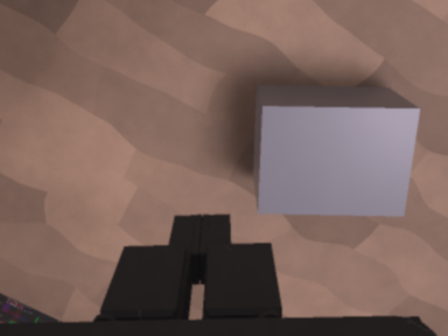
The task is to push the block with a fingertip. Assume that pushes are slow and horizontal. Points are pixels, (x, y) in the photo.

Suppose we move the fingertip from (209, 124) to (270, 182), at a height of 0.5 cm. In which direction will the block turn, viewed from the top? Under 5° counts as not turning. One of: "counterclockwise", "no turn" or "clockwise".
counterclockwise
